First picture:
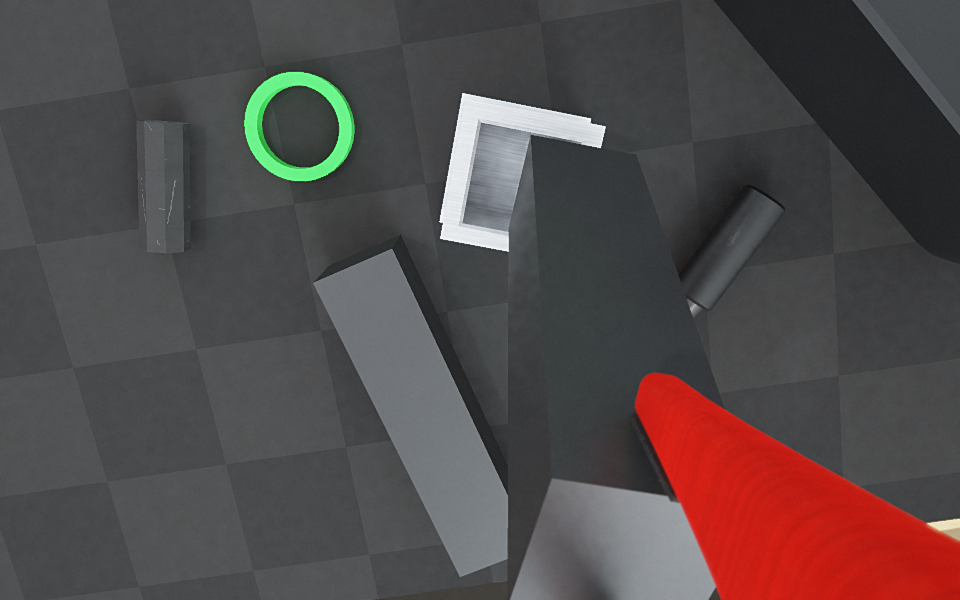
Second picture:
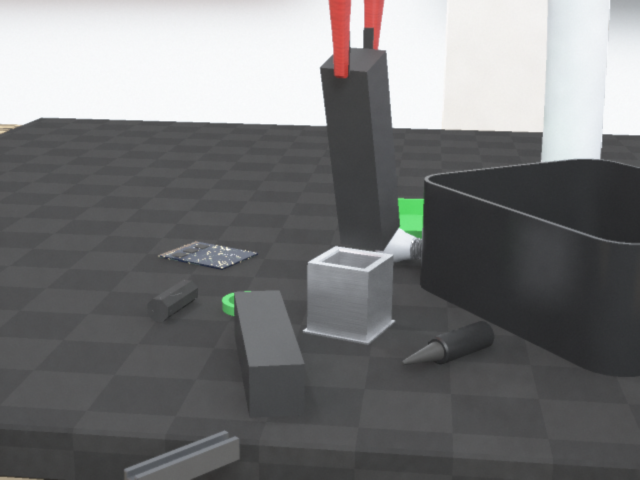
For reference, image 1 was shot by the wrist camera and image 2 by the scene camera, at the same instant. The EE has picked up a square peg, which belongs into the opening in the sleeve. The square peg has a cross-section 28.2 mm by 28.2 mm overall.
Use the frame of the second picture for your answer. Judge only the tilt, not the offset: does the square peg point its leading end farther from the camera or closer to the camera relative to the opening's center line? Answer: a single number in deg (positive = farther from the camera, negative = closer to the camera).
19
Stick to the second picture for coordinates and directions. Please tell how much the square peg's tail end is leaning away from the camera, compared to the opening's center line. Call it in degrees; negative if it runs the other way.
-19
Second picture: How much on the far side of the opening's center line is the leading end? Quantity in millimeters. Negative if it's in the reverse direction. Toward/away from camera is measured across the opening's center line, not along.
-3.6
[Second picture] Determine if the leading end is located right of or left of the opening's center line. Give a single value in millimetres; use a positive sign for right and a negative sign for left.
11.7
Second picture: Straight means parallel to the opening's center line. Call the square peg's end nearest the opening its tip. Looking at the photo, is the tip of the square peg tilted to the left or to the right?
To the right.
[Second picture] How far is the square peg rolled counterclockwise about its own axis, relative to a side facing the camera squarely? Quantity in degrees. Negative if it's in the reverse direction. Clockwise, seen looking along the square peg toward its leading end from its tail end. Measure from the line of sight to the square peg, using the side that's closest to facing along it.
-26
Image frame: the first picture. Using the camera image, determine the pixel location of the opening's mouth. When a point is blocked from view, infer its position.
(521, 183)
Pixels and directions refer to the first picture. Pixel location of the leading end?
(570, 193)
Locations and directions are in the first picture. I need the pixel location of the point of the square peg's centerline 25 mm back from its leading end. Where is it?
(577, 238)
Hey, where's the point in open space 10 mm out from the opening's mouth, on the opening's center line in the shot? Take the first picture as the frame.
(523, 187)
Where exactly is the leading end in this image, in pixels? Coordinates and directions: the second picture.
(370, 235)
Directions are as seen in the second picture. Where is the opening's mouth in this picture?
(351, 258)
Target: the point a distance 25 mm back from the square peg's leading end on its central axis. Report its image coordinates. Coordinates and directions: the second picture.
(367, 200)
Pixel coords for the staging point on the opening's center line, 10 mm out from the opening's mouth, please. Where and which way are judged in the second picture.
(351, 243)
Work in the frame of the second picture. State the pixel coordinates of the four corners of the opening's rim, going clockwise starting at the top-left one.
(319, 261), (339, 249), (382, 255), (363, 268)
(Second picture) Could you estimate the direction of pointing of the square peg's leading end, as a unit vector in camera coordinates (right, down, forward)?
[0.11, 0.82, 0.56]
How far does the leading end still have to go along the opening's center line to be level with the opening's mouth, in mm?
16.6 mm
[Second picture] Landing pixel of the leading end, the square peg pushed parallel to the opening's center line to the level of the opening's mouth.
(370, 260)
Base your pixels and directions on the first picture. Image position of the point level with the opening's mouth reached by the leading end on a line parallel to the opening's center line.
(563, 187)
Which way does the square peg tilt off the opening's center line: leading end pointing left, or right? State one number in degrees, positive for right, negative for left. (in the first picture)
2
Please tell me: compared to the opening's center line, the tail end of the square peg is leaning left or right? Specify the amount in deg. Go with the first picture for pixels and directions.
2° left
